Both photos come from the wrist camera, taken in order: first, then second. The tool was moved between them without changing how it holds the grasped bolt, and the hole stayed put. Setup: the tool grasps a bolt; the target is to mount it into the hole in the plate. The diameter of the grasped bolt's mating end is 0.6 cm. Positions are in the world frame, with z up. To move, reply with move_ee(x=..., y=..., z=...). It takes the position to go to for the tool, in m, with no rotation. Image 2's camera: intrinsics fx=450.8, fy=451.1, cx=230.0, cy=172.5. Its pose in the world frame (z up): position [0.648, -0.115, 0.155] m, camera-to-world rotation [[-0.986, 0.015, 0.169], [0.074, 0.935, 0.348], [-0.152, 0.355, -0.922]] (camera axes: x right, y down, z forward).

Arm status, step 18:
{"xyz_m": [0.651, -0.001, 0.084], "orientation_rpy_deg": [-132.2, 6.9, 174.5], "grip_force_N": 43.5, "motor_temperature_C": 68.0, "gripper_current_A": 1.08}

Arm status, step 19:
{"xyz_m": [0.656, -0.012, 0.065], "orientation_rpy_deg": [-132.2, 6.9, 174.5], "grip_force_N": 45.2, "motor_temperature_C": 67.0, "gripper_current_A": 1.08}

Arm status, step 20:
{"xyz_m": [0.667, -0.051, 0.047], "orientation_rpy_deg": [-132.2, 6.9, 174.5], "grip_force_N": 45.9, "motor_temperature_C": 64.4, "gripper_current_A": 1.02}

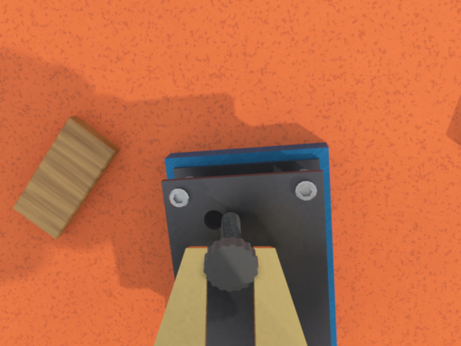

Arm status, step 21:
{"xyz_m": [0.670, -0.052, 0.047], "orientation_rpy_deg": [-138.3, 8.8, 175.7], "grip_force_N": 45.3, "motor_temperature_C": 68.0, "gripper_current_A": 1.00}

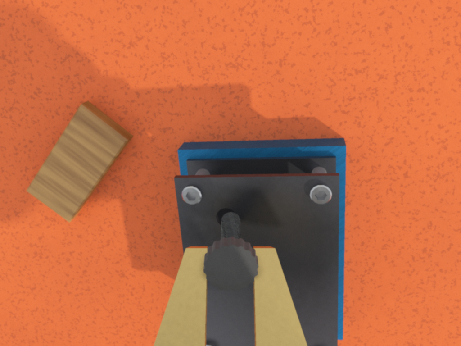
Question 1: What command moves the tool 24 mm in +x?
move_ee(x=0.694, y=-0.052, z=0.047)
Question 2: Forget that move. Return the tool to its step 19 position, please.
move_ee(x=0.656, y=-0.012, z=0.065)
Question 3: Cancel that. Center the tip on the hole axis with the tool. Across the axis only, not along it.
move_ee(x=0.672, y=-0.052, z=0.047)
